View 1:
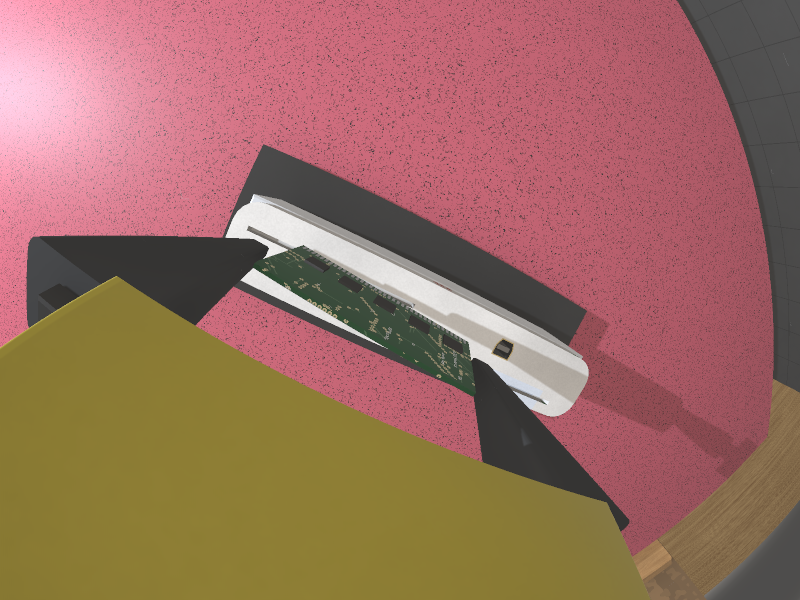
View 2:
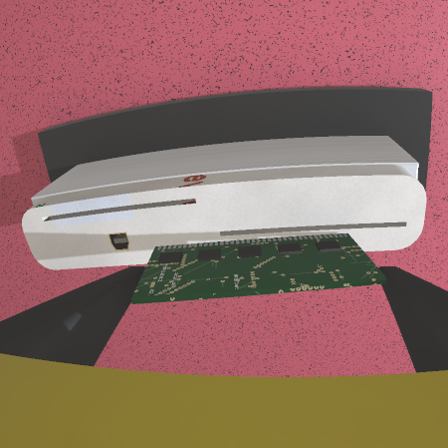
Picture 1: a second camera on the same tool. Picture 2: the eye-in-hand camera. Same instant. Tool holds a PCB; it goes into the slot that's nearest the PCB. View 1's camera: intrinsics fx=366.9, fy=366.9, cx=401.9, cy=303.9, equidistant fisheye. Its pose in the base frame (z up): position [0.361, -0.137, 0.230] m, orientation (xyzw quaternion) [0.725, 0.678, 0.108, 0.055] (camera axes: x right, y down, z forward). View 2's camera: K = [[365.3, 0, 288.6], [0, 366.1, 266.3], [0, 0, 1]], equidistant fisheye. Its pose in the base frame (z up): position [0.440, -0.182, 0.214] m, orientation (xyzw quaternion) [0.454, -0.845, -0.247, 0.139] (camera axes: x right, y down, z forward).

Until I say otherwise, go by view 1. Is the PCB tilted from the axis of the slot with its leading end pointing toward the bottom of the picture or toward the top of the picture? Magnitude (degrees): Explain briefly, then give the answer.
Leading end at x=384, y=295
30 mm back along its center line: x=369, y=318
If it were straight, that would be at x=388, y=314
The difference has a component of 4.4 px toward the bottom of the picture
At about 3.13 px/mm, that's 4.4 / 3.13 = 1.4 mm
Its rear end leans asin(1.4 / 30) = 3° that way, so its leading end points toward the top of the picture
Answer: up, 3°
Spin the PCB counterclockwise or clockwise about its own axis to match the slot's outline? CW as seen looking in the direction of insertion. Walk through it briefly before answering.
Across its leading end, its midline runs from x=306, y=248 to x=463, y=341
Matched to the slot, that would run from x=304, y=253 to x=466, y=337
So it's rolled about 3° clockwise
Answer: counterclockwise
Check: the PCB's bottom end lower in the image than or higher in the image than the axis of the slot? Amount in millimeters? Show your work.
Leading end at x=384, y=295, slot at x=329, y=266
Gap along the axis ≈ 7.2 mm
Pushed straight in, it lands at x=384, y=291
Its miss has a component of 25.9 px toward the bottom of the picture
Scale that way ≈ 2.45 px/mm
Offset = 25.9 / 2.45 = 10.6 mm
Answer: lower, 10.6 mm
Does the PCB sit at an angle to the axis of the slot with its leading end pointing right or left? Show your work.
Leading end at x=384, y=295
30 mm back along its center line: x=369, y=318
If it were straight, that would be at x=388, y=314
The difference has a component of 18.7 px left
At about 3.24 px/mm, that's 18.7 / 3.24 = 5.8 mm
Its rear end leans asin(5.8 / 30) = 11° that way, so its leading end points right
Answer: right
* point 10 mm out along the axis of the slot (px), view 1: x=327, y=270
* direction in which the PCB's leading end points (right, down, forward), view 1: [0.11, -0.27, 0.96]
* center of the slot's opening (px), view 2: x=314, y=228
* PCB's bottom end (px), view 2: x=252, y=240
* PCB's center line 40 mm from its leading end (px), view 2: x=261, y=290
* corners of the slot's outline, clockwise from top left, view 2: x=222, y=231, x=404, y=222, x=403, y=226, x=223, y=235
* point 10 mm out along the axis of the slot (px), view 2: x=316, y=240
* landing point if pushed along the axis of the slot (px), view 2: x=254, y=232
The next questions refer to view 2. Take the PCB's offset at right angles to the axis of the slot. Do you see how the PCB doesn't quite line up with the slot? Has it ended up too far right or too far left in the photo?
It's ended up too far left.
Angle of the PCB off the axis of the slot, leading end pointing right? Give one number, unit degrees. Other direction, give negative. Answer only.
-8
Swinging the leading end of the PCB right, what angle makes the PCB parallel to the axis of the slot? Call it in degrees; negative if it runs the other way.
8
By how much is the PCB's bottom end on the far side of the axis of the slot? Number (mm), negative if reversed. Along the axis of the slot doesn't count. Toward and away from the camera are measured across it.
1.9
